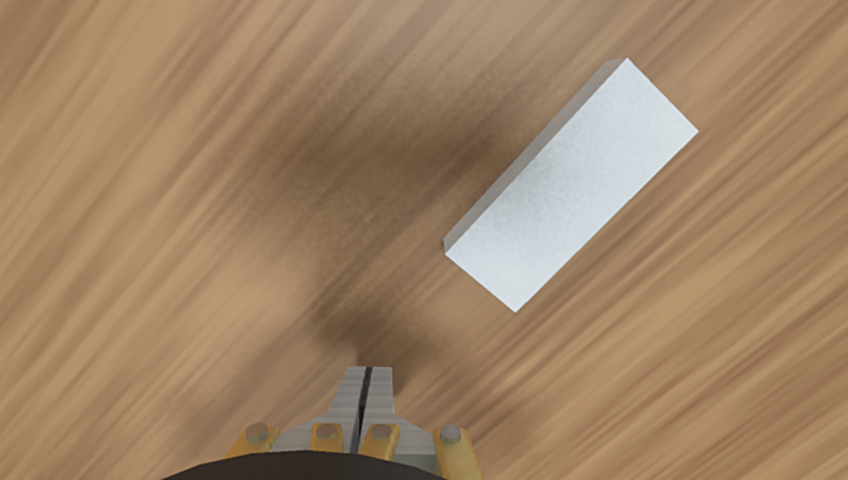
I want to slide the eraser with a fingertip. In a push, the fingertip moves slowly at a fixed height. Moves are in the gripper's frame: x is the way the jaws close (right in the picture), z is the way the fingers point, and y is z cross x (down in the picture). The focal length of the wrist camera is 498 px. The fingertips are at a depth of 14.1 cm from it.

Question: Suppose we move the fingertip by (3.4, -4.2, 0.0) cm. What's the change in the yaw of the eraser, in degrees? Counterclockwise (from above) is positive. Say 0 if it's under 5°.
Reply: 0

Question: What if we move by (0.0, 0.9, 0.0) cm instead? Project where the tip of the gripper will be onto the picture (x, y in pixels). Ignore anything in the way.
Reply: (370, 421)
